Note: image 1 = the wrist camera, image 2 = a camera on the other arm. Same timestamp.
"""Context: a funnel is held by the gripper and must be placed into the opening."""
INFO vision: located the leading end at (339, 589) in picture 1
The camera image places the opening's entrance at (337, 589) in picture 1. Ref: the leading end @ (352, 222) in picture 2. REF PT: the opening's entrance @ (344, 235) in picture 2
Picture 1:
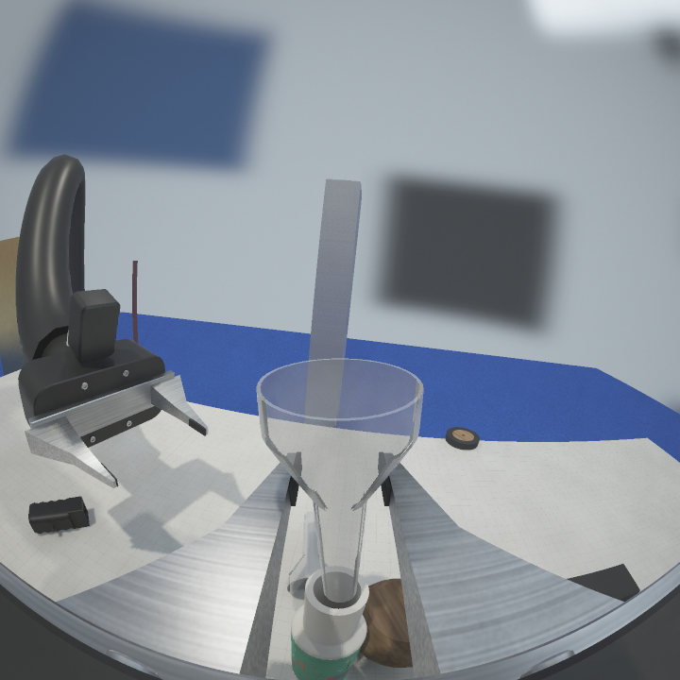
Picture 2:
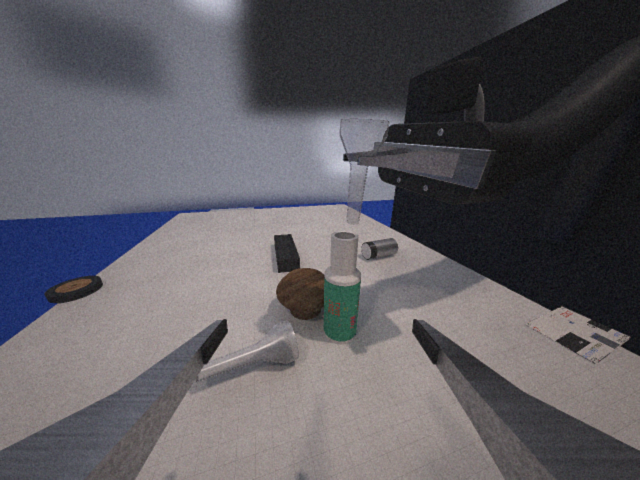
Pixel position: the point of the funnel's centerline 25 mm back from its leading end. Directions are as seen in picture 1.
(339, 548)
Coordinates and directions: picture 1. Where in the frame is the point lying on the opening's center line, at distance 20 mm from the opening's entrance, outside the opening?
(342, 562)
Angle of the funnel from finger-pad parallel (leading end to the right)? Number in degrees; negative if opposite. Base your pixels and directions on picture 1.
0
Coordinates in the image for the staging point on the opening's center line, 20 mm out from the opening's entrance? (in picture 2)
(345, 213)
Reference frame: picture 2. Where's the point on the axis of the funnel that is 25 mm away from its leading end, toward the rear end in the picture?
(355, 194)
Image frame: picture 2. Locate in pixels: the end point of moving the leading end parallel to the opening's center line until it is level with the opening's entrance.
(351, 234)
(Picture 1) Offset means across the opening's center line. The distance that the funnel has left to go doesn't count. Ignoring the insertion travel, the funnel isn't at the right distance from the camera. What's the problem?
It's too close to the camera.
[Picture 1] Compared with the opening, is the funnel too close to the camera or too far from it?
Too close
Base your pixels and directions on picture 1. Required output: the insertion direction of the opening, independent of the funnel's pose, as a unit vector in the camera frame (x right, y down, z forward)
[-0.10, 0.97, 0.23]
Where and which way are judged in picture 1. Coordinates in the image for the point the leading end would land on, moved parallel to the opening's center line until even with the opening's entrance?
(336, 604)
